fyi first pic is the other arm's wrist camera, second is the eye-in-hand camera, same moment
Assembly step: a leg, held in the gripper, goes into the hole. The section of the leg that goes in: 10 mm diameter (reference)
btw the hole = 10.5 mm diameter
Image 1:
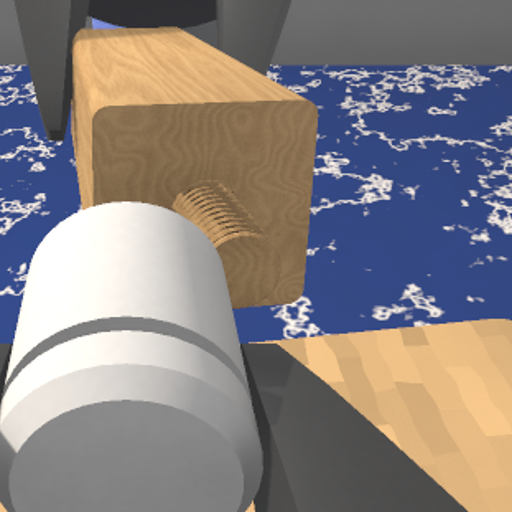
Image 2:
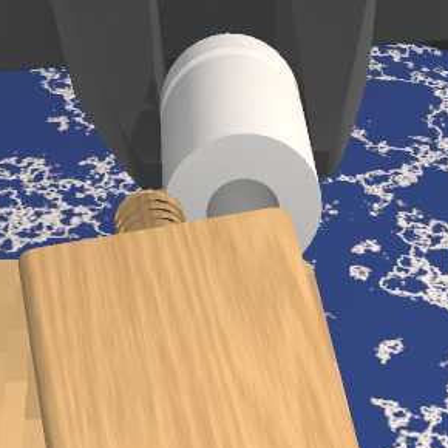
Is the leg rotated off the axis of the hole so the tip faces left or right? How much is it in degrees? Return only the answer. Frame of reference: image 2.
8° left
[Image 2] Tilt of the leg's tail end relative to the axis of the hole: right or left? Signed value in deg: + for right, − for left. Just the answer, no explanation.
8
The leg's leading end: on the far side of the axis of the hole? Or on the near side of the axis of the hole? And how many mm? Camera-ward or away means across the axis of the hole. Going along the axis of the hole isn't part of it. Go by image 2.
0.8 mm to the near side
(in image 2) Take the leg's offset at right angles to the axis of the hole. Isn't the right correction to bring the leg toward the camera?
No
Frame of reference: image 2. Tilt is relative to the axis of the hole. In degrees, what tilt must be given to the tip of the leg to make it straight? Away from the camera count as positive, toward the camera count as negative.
+7°
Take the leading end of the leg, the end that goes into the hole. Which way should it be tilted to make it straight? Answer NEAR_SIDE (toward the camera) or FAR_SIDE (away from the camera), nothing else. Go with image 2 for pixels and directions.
FAR_SIDE
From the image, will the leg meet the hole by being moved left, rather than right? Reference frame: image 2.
No
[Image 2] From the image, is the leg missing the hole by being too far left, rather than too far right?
Yes
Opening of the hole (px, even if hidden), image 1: (126, 289)
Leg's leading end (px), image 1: (241, 272)
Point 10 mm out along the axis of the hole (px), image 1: (126, 242)
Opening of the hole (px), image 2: (243, 214)
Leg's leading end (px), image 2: (149, 218)
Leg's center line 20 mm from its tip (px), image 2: (174, 331)
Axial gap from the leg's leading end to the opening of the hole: 1.3 mm
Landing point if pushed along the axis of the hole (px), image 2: (149, 212)
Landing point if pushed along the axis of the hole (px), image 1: (242, 279)
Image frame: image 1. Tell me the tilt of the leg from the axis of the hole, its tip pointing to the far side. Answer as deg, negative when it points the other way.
-6
